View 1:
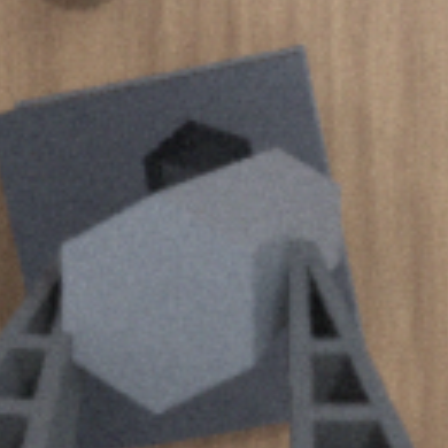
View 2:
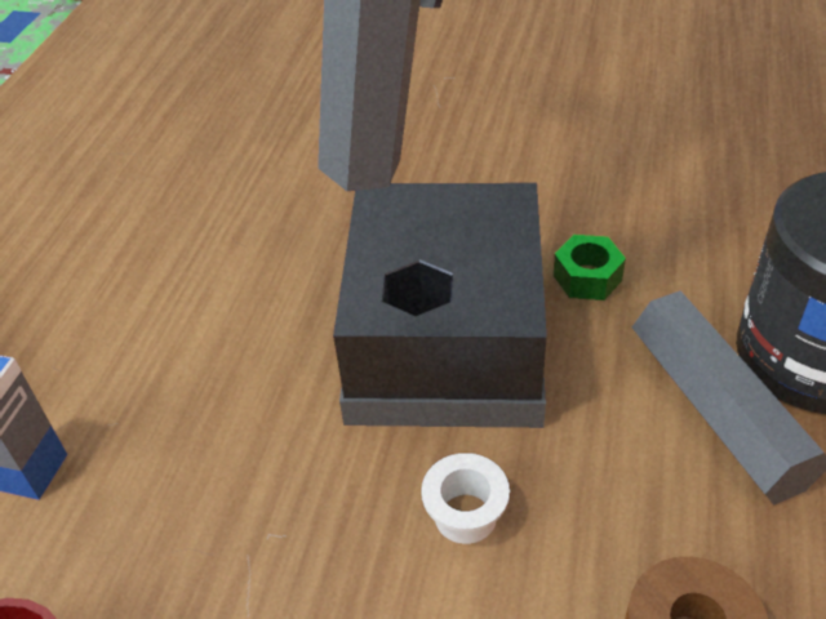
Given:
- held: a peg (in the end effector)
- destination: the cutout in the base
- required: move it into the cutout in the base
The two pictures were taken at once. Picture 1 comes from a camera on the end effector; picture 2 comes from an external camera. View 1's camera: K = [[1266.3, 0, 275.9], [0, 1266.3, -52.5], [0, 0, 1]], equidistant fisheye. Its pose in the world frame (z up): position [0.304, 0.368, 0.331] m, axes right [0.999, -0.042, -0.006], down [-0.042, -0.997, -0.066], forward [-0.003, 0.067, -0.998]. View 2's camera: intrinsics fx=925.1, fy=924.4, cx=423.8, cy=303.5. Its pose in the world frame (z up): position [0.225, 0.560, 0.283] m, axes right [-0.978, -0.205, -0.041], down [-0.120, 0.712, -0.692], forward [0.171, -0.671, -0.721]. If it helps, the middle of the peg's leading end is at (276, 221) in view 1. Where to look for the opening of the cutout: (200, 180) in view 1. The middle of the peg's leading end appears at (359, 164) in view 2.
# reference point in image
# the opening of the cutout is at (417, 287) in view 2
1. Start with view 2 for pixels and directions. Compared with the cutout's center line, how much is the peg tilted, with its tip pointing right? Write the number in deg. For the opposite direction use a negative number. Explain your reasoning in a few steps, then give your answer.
Tip at (359, 164)
50 mm back along its center line: (370, 29)
If it were straight, that would be at (343, 22)
The difference has a component of 26.7 px right
At about 3.56 px/mm, that's 26.7 / 3.56 = 7.5 mm
Its tail end leans asin(7.5 / 50) = 9° that way, so its tip points left
=> -9
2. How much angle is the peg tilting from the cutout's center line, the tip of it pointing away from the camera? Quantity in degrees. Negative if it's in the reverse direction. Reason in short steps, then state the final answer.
If it were straight, the peg would be seen about 53° from end-on
It's seen about 49° from end-on
Its tail end leans 53 - 49 = 4° toward the camera, so its tip points away from the camera
=> +4
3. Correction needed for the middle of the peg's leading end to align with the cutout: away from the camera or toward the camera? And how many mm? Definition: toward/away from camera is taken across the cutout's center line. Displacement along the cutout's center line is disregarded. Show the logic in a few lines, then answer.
Tip at (359, 164), cutout at (417, 287)
Gap along the axis ≈ 51.2 mm
Pushed straight in, it lands at (372, 277)
Its miss has a component of 13.5 px away from the camera
Scale that way ≈ 1.96 px/mm
Offset = 13.5 / 1.96 = 6.9 mm
=> toward, 6.9 mm
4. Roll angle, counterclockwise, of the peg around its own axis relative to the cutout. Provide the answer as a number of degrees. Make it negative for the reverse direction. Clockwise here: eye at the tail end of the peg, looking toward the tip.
-12
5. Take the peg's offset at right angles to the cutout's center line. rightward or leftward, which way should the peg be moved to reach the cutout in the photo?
rightward
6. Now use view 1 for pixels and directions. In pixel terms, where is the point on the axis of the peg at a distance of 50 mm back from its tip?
(216, 263)
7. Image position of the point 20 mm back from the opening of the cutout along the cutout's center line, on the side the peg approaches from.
(194, 191)
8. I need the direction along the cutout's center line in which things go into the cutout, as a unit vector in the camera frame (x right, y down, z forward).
[0.01, 0.07, 1.00]
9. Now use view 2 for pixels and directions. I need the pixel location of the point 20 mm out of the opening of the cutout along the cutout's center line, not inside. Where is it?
(414, 246)
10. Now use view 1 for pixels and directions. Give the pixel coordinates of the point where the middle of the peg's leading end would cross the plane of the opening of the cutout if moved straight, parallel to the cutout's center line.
(277, 187)
